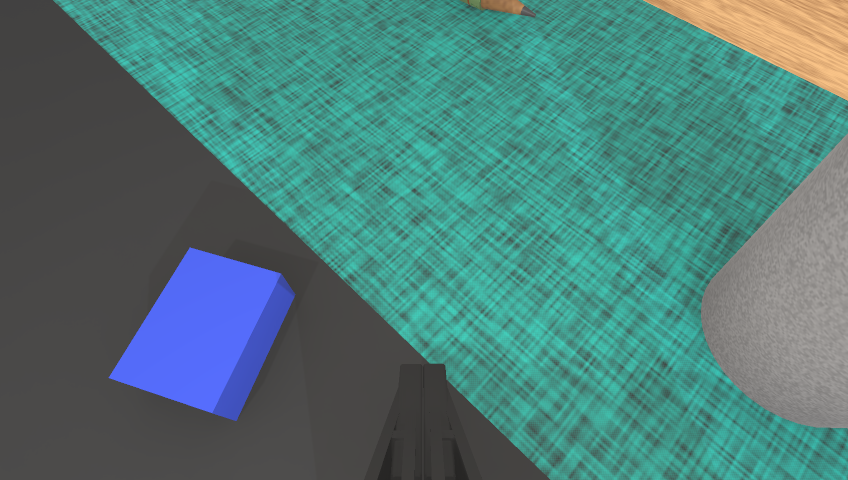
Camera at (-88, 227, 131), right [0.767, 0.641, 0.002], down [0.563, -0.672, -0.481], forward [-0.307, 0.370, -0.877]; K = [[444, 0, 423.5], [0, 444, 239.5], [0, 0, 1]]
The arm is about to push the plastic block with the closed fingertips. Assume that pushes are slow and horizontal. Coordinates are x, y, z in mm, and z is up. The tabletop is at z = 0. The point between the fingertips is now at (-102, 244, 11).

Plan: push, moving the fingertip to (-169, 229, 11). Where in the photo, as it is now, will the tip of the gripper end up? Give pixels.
(217, 274)

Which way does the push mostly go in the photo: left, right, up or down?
left

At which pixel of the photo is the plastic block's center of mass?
(212, 331)

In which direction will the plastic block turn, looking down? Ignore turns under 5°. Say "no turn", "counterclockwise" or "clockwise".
counterclockwise

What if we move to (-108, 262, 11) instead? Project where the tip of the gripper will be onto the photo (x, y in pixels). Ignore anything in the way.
(448, 320)

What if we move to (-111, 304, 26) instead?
(532, 189)

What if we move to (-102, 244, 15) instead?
(422, 380)

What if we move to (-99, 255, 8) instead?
(457, 362)

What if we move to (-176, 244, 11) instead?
(243, 228)
